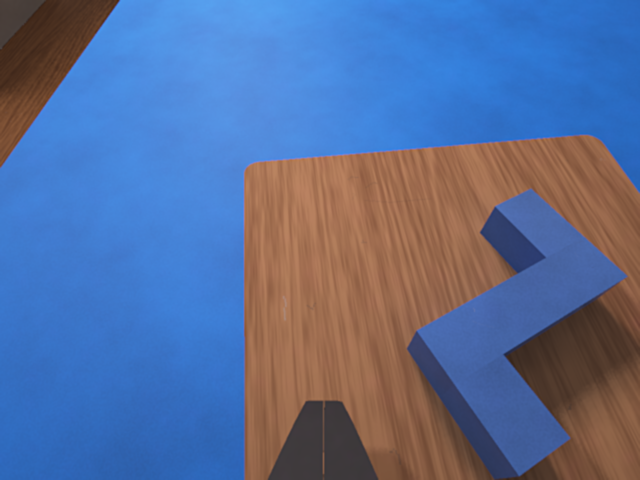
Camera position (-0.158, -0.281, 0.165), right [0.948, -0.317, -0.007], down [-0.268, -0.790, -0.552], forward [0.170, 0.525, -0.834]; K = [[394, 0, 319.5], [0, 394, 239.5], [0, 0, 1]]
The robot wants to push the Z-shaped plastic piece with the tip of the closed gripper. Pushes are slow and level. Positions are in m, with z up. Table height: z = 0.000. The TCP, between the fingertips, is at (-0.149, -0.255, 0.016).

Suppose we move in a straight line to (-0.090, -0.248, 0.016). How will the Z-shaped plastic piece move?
It slides along with almost no turn.
